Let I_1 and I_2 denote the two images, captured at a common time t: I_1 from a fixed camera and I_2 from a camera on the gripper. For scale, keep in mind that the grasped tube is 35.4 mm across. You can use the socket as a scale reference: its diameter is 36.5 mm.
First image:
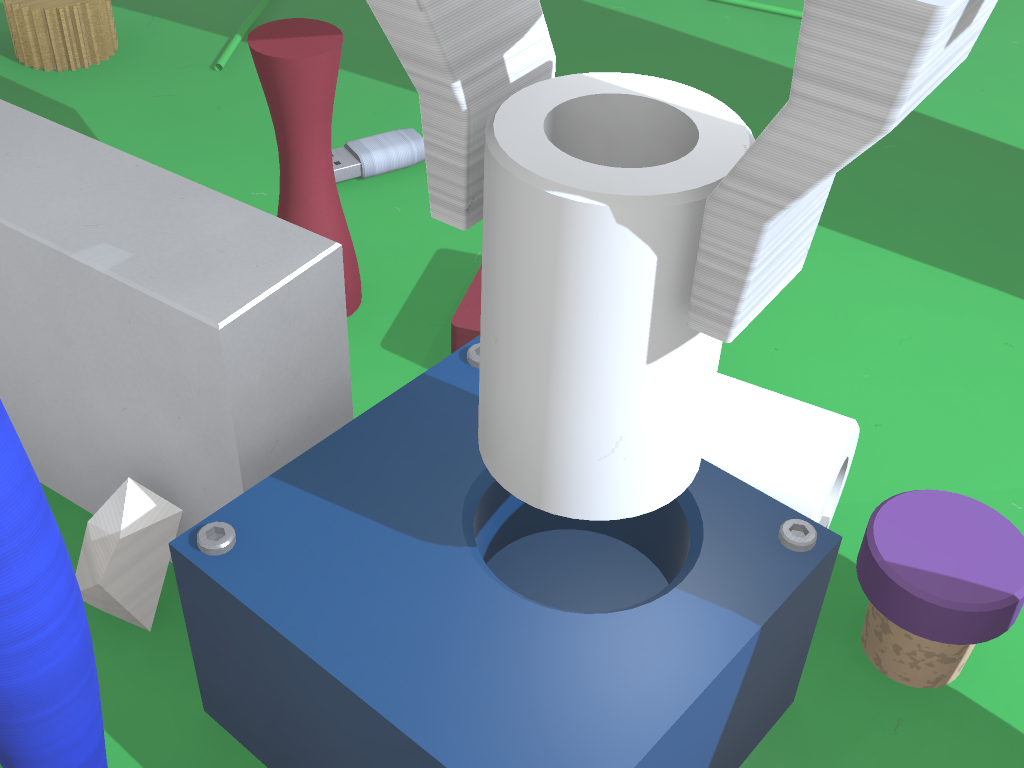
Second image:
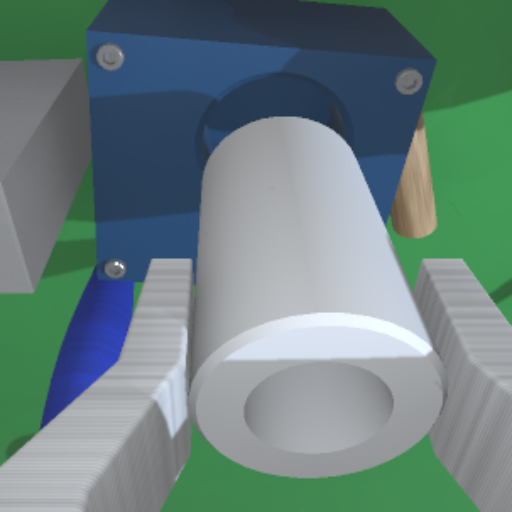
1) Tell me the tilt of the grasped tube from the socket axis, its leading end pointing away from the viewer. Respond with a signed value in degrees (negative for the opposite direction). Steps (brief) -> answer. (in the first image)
Leading end at [589, 439]
50 mm back along its center line: [617, 160]
If it were straight, that would be at [617, 160]
The difference has a component of 0.3 px away from the viewer
At about 3.75 px/mm, that's 0.3 / 3.75 = 0.1 mm
Its tail end leans asin(0.1 / 50) = 0° that way
=> 0
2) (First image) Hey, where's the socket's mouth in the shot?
[582, 519]
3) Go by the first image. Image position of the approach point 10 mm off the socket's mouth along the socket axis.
[586, 476]
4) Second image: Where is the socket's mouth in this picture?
[274, 146]
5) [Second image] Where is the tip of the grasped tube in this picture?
[280, 186]
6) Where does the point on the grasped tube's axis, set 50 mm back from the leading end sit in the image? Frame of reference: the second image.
[313, 381]
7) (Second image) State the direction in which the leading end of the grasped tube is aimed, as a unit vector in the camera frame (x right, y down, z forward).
[0.00, -0.51, 0.86]
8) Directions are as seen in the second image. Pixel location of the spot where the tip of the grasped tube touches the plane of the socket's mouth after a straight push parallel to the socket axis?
[273, 147]
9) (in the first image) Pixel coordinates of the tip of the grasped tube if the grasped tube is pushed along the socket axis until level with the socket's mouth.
[581, 519]
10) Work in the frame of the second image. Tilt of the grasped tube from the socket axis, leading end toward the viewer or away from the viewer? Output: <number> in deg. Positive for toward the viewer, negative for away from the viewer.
0
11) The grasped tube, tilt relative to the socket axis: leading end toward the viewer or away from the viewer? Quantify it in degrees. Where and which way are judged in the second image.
0 degrees
